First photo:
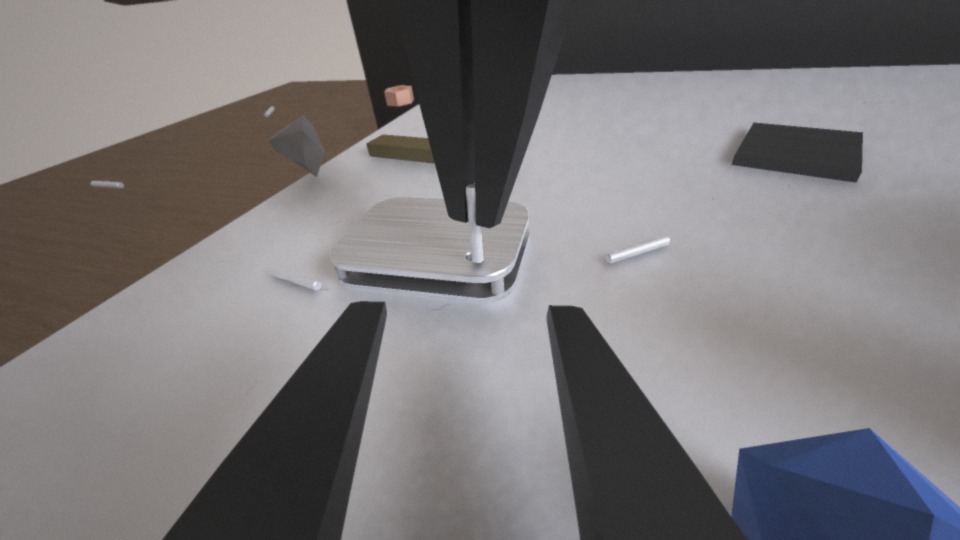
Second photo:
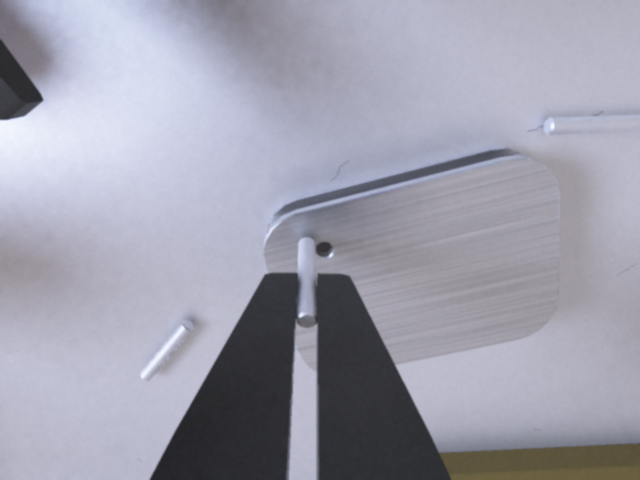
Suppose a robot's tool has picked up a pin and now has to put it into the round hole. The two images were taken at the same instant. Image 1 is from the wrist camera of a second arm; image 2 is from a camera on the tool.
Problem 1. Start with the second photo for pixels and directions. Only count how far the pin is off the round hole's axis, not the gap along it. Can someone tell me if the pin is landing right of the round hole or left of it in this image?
It's landing left of it.
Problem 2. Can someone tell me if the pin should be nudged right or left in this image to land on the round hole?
It should be nudged right.
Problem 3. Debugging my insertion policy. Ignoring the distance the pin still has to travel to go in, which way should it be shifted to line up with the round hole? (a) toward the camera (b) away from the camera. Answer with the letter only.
b
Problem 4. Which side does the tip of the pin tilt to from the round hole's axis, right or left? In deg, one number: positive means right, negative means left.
-1
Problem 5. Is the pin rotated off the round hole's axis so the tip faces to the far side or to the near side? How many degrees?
5° to the near side
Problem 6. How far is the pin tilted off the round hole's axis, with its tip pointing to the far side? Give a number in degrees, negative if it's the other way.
-5
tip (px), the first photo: x=477, y=260
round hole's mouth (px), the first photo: x=471, y=256
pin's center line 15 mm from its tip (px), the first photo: x=474, y=225
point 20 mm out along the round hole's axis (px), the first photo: x=465, y=211
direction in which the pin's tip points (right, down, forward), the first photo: [0.06, 0.85, 0.52]
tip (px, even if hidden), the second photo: x=306, y=243
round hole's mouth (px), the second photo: x=323, y=250
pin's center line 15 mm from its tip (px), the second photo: x=306, y=277
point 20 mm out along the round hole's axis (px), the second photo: x=325, y=291
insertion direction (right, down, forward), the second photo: [-0.01, -0.44, 0.90]
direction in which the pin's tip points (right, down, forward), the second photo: [-0.03, -0.53, 0.85]
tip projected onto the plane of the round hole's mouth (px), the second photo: x=306, y=242
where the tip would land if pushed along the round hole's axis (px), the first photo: x=477, y=262
